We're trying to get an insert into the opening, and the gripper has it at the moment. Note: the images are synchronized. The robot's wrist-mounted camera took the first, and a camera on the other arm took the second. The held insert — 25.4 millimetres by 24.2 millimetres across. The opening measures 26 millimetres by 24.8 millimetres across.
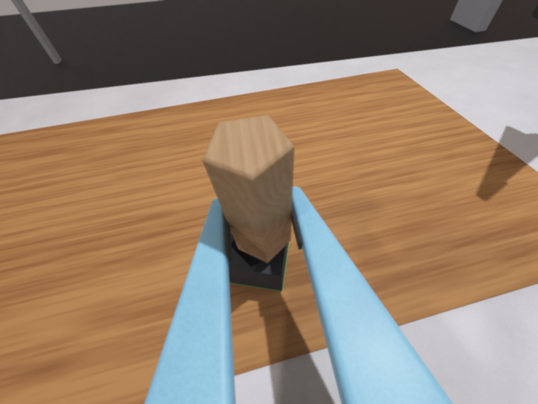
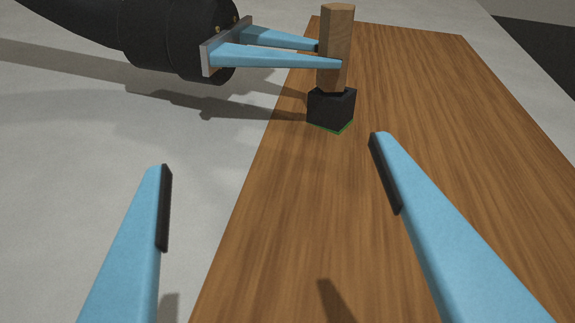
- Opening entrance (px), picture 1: (256, 240)
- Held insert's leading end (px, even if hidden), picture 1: (263, 237)
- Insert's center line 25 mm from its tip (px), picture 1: (258, 210)
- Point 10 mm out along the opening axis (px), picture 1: (254, 232)
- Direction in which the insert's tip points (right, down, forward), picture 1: [0.06, 0.55, 0.83]
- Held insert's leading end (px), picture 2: (331, 87)
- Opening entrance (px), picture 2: (332, 90)
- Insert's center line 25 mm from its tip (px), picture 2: (334, 57)
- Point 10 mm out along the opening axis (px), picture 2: (334, 79)
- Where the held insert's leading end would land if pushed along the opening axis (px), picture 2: (330, 92)
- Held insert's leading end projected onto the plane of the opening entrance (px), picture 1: (264, 241)

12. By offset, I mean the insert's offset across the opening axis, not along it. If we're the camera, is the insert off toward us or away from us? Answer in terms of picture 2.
toward us

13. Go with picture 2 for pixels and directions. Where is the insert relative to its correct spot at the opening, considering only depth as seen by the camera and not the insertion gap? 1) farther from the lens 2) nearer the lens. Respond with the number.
2

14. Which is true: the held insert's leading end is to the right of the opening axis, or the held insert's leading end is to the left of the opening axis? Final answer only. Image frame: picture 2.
Left

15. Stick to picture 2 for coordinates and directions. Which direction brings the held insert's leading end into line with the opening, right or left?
Right

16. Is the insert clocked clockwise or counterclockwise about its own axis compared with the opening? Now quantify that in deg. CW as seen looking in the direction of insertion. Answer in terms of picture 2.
18.3 deg counterclockwise

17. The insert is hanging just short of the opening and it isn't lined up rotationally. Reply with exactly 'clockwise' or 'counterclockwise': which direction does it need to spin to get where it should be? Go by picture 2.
clockwise

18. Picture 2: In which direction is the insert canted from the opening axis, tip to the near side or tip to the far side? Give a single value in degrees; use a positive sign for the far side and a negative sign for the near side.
0.0
